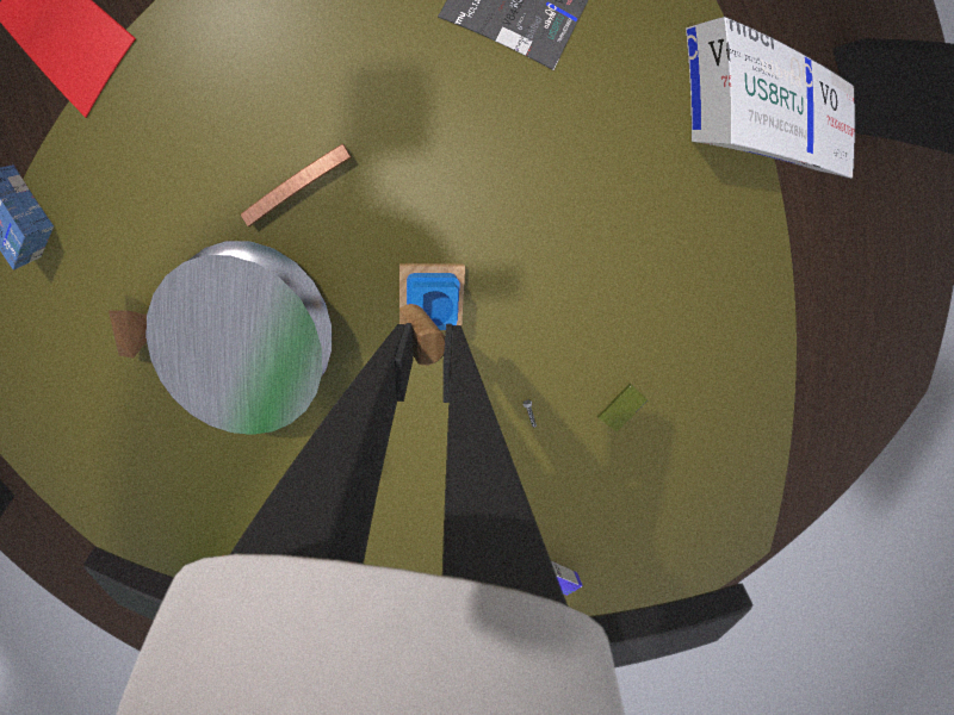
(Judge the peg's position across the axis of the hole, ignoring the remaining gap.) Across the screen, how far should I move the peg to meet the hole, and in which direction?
12 mm to the right
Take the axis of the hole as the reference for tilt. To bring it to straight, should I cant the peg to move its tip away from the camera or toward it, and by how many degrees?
Tip away from the camera, 3°
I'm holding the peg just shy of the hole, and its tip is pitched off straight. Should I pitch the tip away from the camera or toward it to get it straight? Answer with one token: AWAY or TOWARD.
AWAY
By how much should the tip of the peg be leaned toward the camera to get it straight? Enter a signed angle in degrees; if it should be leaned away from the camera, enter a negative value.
-3°
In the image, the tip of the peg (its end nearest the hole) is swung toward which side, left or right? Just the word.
left
